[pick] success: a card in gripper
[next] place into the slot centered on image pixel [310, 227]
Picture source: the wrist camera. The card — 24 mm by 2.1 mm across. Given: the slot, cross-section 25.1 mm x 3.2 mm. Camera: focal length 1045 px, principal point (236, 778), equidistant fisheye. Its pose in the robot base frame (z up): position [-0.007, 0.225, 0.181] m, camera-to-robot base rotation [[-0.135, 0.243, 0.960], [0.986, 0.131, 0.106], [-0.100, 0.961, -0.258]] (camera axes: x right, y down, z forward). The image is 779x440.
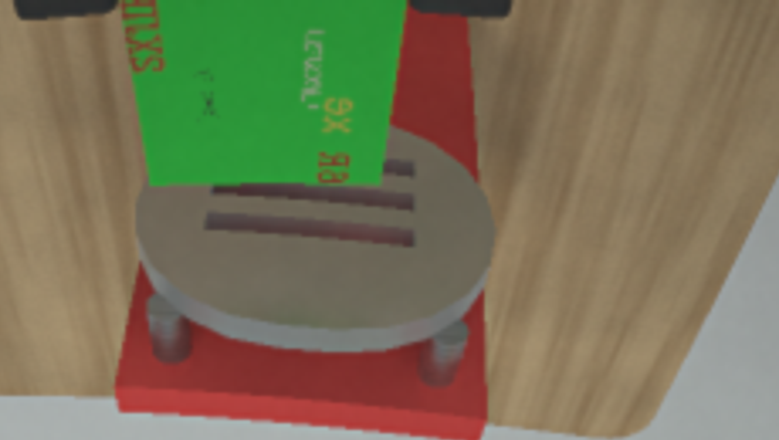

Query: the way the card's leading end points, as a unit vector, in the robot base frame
[0.98, 0.15, -0.15]

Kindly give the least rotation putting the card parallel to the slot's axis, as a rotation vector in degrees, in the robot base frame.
[1, -8, 0]

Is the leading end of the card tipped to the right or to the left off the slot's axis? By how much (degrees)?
Right, 0.6°

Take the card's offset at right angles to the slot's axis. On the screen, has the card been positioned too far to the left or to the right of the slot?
It has been positioned too far to the left.

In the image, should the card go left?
No

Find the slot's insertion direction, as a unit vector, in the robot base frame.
[0.99, 0.14, 0.00]

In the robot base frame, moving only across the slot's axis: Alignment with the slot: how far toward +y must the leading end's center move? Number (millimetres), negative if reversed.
4.9

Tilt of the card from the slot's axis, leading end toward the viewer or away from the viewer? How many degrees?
Away, 8.5°

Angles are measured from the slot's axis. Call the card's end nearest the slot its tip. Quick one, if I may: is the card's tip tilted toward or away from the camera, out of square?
Away

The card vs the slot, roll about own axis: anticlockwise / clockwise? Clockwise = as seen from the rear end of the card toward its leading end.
Anticlockwise

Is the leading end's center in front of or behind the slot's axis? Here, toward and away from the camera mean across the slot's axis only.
In front

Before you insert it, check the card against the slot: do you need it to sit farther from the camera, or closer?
Farther
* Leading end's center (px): (264, 177)
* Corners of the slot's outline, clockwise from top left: (206, 211), (415, 229), (415, 247), (203, 229)
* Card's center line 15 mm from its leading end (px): (264, 81)
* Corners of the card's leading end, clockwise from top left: (151, 172), (378, 171), (379, 186), (150, 187)
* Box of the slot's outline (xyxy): [203, 211, 415, 247]
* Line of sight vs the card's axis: 39.5°
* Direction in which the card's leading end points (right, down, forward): [0.03, 0.11, 0.99]
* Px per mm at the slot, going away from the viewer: 5.6
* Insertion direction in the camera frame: [0.01, 0.26, 0.97]

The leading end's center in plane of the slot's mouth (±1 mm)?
No
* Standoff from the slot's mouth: 14.3 mm
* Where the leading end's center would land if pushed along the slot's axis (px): (263, 265)
